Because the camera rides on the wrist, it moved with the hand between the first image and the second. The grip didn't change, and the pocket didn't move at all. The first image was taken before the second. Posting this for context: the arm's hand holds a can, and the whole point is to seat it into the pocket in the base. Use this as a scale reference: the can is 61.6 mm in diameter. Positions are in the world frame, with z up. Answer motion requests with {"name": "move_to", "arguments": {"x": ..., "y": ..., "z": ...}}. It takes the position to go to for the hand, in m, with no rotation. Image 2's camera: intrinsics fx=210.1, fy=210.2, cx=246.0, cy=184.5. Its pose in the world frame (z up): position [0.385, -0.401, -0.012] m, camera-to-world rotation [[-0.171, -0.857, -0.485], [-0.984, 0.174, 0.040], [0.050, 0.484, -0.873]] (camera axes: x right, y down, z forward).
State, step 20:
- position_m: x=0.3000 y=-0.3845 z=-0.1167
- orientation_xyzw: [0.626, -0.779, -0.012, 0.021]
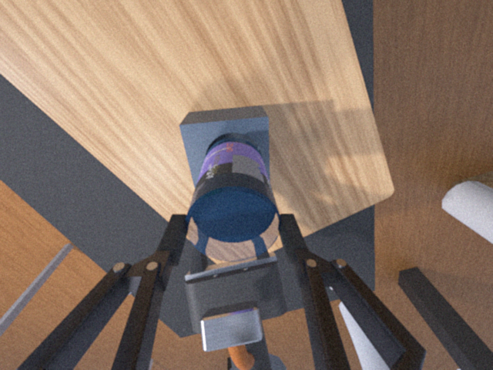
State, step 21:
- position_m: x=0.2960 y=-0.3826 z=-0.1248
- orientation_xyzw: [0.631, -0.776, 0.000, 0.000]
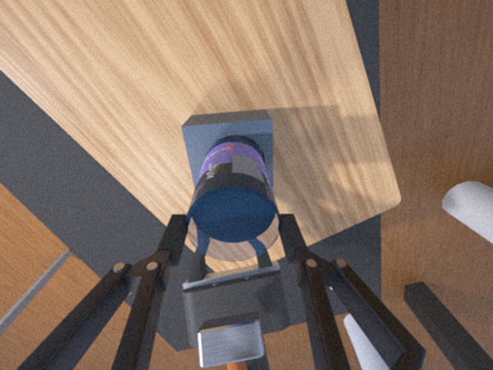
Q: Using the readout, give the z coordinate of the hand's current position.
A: -0.1248 m
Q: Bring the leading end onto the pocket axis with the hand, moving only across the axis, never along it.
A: {"name": "move_to", "arguments": {"x": 0.2952, "y": -0.3851, "z": -0.1248}}
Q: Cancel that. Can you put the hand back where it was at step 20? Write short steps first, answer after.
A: Now at x=0.2960 y=-0.3826 z=-0.1248
Move by x=0.0040 y=-0.0019 z=0.0081
x: 0.2960 + 0.0040 = 0.3000
y: -0.3826 - 0.0019 = -0.3845
z: -0.1248 + 0.0081 = -0.1167
Final answer: {"name": "move_to", "arguments": {"x": 0.3000, "y": -0.3845, "z": -0.1167}}
